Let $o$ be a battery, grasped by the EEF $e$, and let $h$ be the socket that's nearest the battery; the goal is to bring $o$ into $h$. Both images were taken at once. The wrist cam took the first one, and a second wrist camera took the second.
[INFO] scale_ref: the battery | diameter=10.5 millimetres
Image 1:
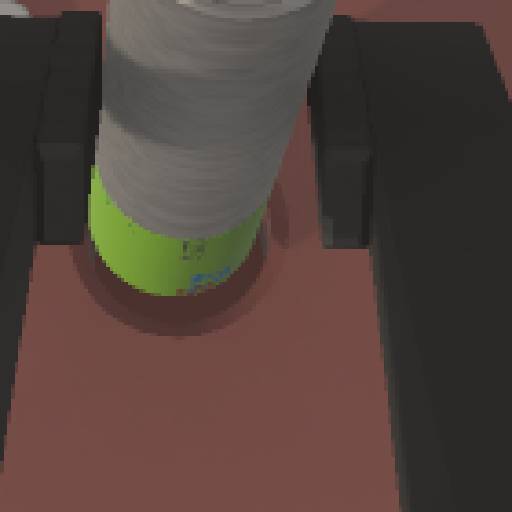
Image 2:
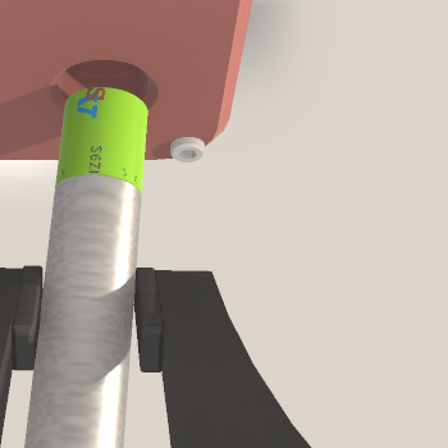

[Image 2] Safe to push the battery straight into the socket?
No. Tilt the battery's tail end 4° right and 3° closer to the camera, pivoting on its tip. Then guide it straight in.
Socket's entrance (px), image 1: (178, 226)
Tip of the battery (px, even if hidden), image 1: (173, 214)
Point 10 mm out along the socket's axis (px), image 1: (177, 185)
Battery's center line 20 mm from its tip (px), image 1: (198, 100)
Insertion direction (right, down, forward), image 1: [-0.02, 0.41, 0.91]
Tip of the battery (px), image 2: (106, 107)
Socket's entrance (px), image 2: (104, 93)
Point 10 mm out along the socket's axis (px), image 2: (103, 160)
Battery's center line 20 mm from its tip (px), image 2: (92, 254)
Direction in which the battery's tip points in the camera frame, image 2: [0.08, -0.90, 0.43]
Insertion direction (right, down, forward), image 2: [0.01, -0.88, 0.48]
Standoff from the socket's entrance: 2.0 mm
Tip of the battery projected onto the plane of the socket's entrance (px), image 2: (106, 94)
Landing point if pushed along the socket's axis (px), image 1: (173, 222)
